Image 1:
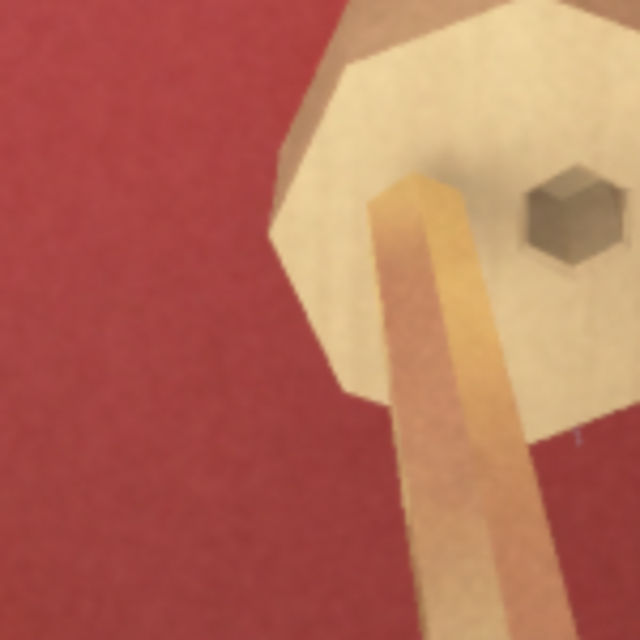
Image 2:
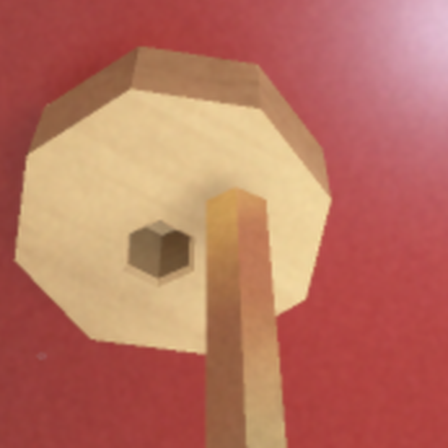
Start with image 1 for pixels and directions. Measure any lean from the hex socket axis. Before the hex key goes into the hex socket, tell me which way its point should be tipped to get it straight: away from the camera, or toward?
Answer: Toward

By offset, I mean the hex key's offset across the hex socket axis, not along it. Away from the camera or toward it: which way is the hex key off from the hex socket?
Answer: toward

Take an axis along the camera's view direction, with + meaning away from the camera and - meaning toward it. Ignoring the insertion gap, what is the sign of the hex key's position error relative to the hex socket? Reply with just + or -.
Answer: -

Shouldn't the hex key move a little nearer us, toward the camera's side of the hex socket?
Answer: No

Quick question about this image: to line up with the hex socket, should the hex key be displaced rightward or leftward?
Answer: It should be displaced rightward.

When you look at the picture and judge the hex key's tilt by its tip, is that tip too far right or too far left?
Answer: The tip is too far left.

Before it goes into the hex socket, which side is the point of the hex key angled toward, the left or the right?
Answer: It's angled toward the left.
